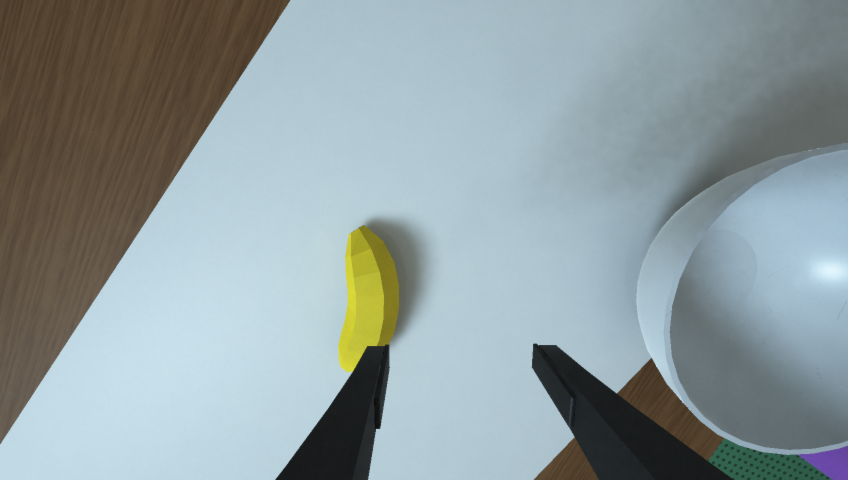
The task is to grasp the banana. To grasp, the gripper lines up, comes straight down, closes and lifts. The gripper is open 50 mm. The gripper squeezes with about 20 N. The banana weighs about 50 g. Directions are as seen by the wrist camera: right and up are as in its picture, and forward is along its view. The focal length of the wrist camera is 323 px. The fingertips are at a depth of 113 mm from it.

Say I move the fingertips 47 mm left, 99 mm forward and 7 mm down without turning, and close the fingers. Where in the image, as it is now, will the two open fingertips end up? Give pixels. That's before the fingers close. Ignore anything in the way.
(334, 312) and (410, 312)

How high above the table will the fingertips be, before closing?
11 mm

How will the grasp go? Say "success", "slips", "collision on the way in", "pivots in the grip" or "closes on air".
success

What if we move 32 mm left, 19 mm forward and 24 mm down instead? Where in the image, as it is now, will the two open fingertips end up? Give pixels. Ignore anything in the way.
(315, 398) and (438, 397)

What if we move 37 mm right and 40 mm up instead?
(495, 242) and (637, 242)
